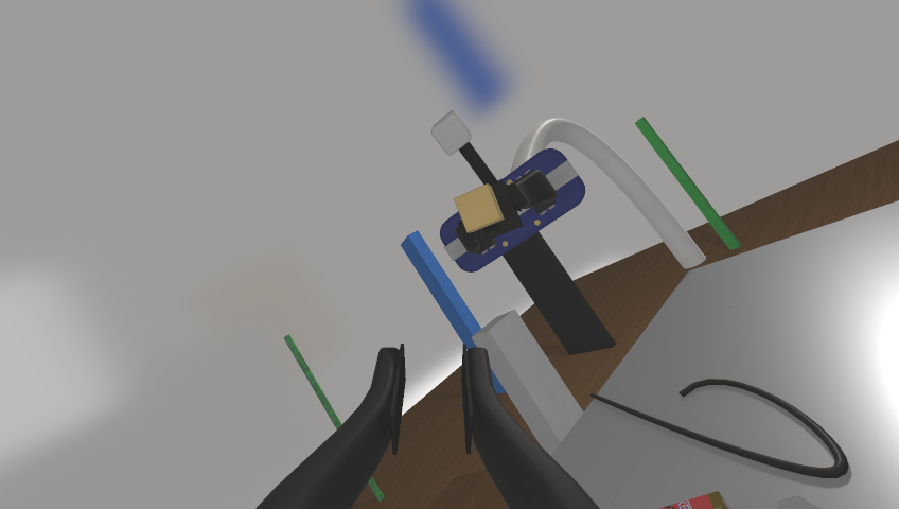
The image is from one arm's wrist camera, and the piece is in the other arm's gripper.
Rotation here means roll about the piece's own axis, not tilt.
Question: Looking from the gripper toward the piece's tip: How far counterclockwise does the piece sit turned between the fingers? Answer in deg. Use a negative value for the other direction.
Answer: 13

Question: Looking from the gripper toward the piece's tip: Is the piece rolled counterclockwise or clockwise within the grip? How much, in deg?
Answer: 13 degrees counterclockwise

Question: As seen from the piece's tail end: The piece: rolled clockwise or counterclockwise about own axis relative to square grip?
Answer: Counterclockwise

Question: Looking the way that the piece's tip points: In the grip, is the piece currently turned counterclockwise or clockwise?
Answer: Counterclockwise
